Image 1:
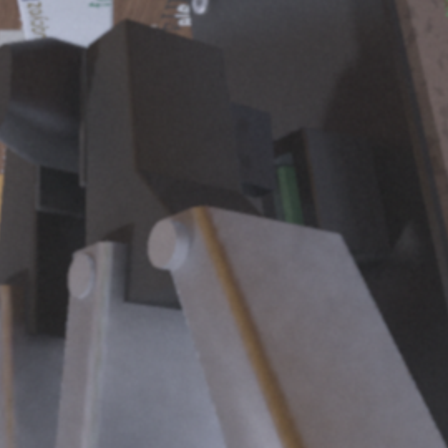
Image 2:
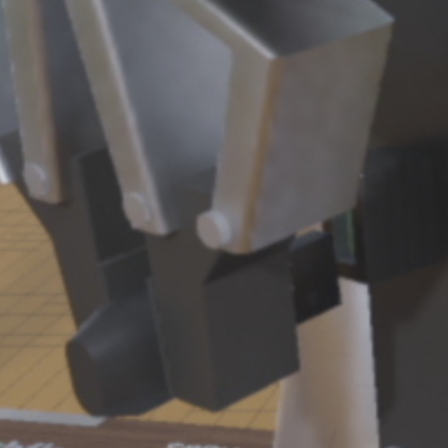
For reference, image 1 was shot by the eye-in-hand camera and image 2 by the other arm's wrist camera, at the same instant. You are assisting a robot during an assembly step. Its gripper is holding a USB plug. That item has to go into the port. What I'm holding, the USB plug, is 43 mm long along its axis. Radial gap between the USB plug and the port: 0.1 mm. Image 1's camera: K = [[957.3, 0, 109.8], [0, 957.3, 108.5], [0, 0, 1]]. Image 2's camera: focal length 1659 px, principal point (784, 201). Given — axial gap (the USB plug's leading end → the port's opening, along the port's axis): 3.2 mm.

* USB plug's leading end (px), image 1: (264, 155)
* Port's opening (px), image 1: (286, 196)
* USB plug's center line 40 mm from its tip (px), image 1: (19, 93)
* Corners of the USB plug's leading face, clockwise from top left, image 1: (251, 122), (271, 112), (277, 190), (256, 199)
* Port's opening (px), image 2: (342, 225)
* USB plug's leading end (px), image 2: (328, 266)
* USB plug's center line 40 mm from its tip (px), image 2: (103, 369)
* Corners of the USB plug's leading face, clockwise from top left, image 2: (313, 228), (333, 233), (343, 304), (324, 298)
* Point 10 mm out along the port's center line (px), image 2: (289, 240)
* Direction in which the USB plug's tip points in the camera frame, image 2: [0.56, -0.32, 0.76]
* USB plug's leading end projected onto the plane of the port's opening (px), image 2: (344, 261)
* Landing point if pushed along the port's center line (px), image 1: (279, 158)
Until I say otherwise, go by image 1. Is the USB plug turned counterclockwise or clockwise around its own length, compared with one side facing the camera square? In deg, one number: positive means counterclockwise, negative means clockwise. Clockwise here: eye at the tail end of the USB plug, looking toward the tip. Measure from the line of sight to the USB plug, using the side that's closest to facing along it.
27
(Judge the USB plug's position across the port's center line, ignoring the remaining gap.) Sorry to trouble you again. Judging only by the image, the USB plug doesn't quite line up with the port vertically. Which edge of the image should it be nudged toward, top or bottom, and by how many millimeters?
Bottom, 5 mm
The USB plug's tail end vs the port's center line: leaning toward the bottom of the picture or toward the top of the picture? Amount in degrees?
Up, 4°
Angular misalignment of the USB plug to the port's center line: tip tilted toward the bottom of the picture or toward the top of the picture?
Down
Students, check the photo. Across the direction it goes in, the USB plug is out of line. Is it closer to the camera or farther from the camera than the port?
Farther
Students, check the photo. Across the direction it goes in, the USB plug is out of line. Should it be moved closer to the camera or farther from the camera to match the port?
Closer
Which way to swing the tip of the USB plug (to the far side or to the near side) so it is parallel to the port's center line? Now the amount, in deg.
Far side, 4°
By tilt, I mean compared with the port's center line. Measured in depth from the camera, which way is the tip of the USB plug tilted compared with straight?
Toward the camera
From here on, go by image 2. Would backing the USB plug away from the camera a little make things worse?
Yes
